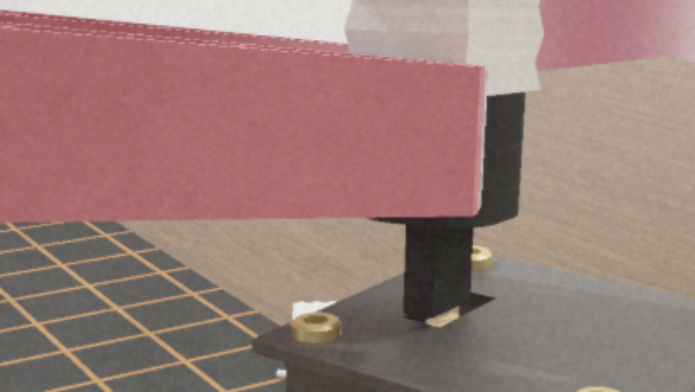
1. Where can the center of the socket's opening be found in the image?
(450, 307)

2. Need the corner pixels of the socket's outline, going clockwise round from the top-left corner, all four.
(402, 317), (460, 289), (496, 298), (439, 327)

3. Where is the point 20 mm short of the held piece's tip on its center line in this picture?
(444, 144)

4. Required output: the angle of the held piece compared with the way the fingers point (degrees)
90.0

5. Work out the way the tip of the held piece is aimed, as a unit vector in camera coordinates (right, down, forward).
[-0.03, 0.95, 0.32]

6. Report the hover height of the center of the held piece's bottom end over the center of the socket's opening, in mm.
0.8

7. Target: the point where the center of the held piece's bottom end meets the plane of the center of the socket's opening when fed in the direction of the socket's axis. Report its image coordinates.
(437, 314)

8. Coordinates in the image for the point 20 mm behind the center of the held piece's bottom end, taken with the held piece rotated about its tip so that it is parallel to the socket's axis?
(440, 147)

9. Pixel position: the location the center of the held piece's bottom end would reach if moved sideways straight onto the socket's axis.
(450, 301)

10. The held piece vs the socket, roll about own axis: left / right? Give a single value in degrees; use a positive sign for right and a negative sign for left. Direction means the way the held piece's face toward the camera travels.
+10.1

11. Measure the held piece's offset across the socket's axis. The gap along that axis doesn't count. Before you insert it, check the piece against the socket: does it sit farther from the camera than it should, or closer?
Closer

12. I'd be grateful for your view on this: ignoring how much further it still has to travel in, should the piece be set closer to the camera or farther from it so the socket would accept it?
farther

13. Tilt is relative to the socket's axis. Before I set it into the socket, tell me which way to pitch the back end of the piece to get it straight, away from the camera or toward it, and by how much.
Toward the camera by 7.2°

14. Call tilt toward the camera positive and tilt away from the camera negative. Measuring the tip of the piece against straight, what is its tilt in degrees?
+7.2°

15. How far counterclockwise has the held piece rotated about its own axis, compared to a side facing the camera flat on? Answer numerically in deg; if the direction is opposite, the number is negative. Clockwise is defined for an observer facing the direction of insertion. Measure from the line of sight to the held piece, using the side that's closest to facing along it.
-23.6

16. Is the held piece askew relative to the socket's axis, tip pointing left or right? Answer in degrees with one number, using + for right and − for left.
-1.2

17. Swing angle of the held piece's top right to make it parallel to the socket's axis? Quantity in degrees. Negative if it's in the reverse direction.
-1.2

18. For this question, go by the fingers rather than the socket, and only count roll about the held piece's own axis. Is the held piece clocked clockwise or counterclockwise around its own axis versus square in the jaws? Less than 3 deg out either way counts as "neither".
clockwise
